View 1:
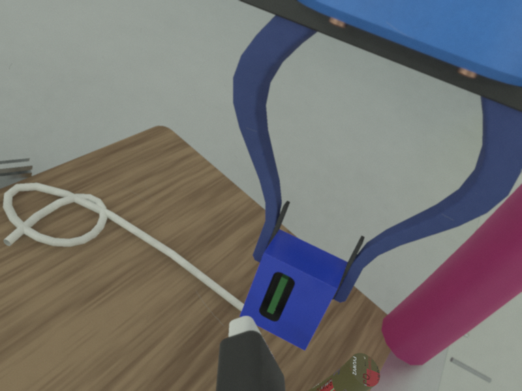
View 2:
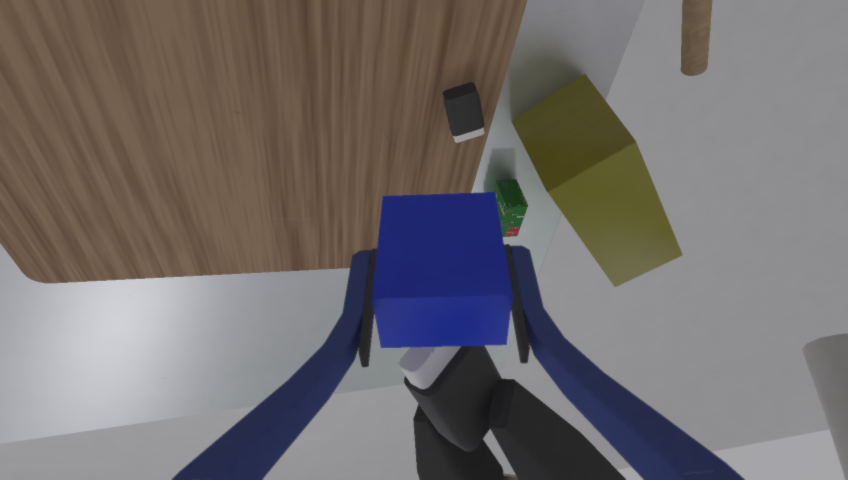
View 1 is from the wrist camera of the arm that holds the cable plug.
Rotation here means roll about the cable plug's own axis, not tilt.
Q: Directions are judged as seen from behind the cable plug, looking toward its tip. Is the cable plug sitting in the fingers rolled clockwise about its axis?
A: No

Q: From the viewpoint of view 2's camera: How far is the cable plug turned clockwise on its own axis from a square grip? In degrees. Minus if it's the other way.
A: +23

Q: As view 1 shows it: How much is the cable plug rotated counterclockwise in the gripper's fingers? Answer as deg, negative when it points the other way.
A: +23
